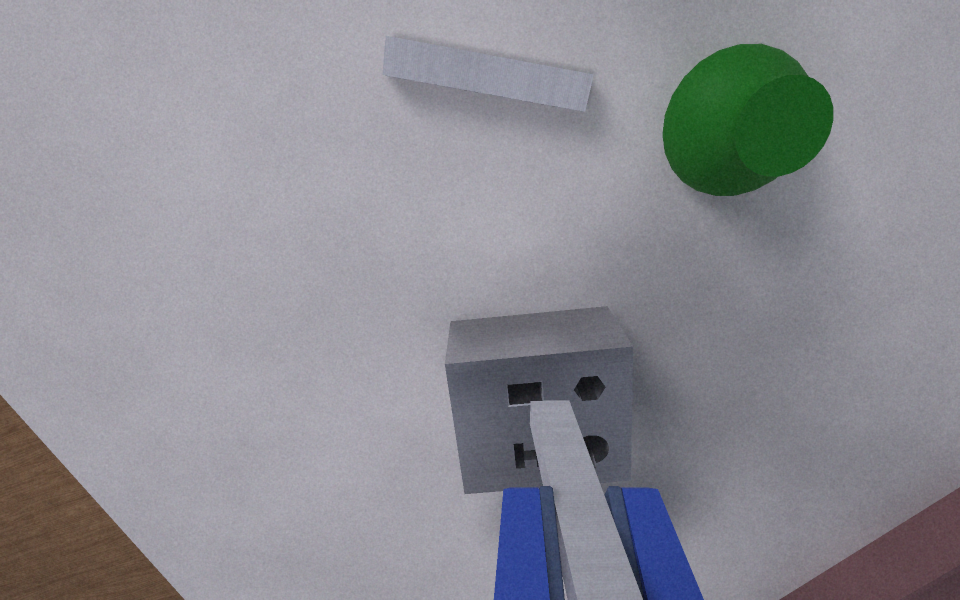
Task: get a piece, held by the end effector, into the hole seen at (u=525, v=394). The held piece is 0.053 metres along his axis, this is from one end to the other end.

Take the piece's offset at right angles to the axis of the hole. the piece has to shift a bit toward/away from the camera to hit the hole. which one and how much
away, 6.9 mm

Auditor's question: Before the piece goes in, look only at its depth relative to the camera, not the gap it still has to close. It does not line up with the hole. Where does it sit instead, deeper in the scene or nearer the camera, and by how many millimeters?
Nearer the camera, 6.9 mm

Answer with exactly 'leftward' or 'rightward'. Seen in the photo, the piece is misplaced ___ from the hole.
rightward

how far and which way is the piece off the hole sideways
5.1 mm right

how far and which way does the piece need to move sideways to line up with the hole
5.1 mm left

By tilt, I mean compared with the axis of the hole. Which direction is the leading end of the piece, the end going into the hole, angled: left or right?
left

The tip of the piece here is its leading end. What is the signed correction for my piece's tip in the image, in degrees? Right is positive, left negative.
2°

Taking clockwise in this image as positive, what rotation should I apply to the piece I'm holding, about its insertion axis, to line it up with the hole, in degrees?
-6°
